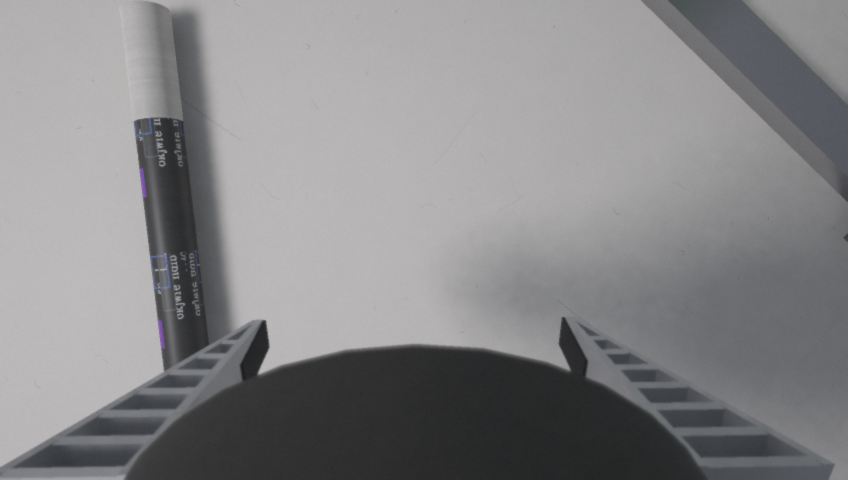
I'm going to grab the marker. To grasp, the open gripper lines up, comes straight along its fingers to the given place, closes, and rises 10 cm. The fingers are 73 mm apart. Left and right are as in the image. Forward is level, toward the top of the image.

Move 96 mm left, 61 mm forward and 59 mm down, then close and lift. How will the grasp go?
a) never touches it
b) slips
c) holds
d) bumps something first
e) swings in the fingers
c

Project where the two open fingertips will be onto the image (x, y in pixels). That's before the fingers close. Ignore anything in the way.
(44, 127) and (250, 127)
